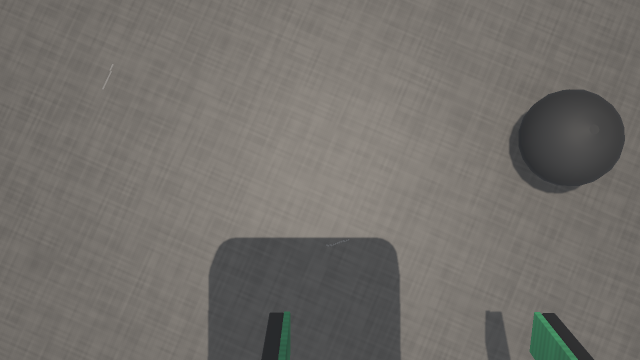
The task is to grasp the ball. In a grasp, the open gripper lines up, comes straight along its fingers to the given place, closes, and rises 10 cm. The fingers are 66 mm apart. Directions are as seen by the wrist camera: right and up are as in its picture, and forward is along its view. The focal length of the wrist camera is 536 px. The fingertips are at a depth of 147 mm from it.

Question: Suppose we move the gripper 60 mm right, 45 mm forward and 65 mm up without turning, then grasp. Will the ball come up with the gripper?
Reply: Yes.
